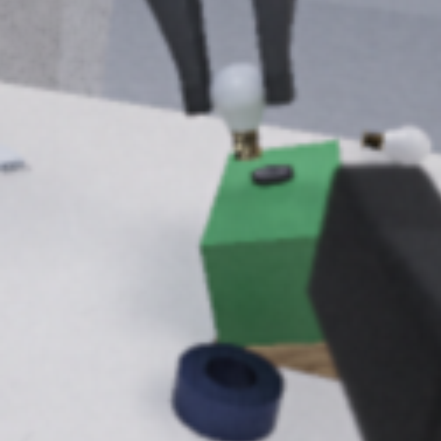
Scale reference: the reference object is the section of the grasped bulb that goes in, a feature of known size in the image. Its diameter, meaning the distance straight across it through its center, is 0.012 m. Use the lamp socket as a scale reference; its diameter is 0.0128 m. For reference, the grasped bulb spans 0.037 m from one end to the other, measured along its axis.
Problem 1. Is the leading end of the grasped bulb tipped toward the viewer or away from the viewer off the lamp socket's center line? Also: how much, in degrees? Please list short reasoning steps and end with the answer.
If it were straight, the grasped bulb would be seen about 72° from end-on
It's seen about 80° from end-on
Its tail end leans 80 - 72 = 8° away from the viewer, so its leading end points toward the viewer
So: toward, 8°
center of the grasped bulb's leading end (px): [248, 158]
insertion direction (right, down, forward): [0.22, 0.93, 0.29]
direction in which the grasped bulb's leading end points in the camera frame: [0.18, 0.97, 0.15]
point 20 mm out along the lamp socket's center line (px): [264, 122]
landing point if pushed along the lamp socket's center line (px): [250, 173]
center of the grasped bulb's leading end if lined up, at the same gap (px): [269, 156]
